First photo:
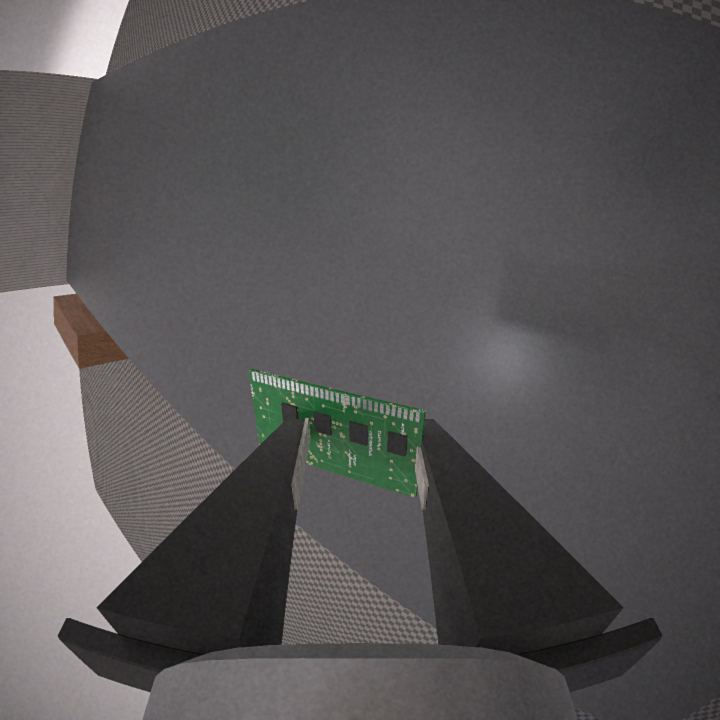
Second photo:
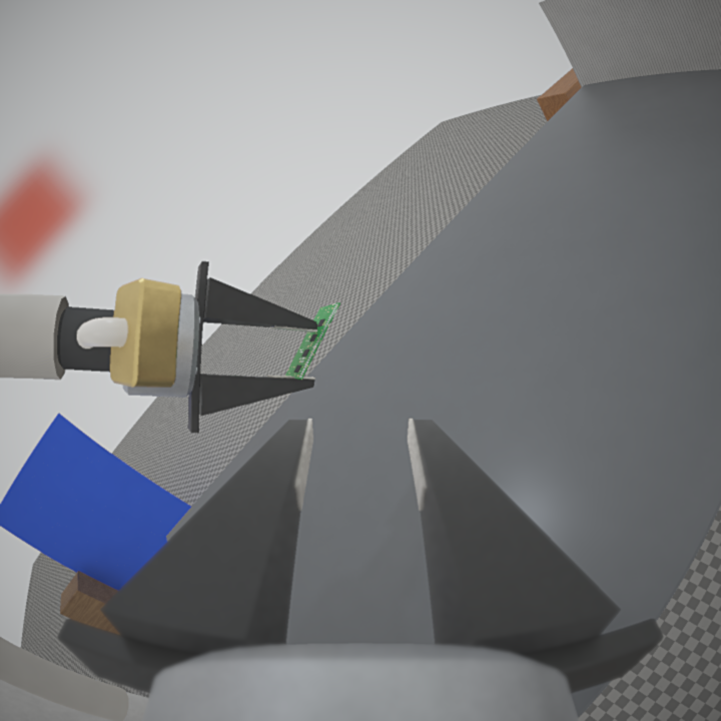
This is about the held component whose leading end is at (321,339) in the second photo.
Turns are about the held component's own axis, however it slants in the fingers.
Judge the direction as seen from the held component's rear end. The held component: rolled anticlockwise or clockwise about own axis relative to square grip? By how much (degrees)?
anticlockwise, 26 degrees
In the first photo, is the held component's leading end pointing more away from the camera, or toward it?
toward
